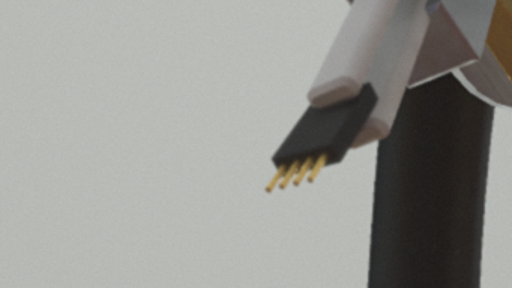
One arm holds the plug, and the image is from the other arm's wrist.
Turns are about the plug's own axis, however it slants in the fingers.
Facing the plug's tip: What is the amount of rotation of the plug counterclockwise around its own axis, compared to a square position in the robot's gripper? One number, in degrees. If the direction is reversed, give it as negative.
-5
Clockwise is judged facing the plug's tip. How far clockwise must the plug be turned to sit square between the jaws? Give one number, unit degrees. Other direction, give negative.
-5
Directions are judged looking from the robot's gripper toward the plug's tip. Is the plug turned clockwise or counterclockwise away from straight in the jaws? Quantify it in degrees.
5° counterclockwise
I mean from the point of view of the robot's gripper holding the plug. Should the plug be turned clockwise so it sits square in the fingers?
Yes
